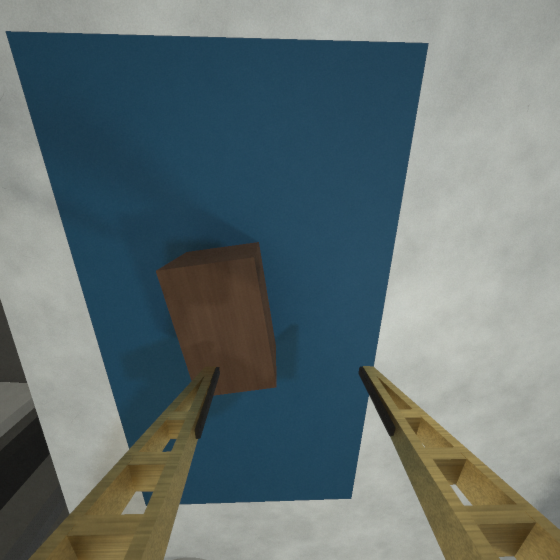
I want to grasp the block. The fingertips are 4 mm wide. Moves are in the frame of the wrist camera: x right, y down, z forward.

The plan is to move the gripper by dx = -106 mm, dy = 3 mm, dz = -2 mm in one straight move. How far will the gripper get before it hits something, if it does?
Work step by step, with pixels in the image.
Path of the gripper's tip: (290, 369) to (58, 378)
Height above the table: 90 mm to 90 mm
Nothing is in the way.
Answer: All the way

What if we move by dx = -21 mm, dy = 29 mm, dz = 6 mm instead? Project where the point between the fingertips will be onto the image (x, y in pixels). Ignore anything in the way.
(246, 424)

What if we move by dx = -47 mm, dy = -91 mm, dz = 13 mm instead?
(198, 186)

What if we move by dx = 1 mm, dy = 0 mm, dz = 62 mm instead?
(287, 337)

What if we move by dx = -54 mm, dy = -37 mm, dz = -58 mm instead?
(49, 303)

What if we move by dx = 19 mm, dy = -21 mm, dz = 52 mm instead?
(314, 310)

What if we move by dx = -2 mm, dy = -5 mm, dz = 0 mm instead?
(286, 360)

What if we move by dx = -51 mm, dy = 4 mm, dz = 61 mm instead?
(216, 343)

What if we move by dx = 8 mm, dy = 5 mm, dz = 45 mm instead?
(298, 350)
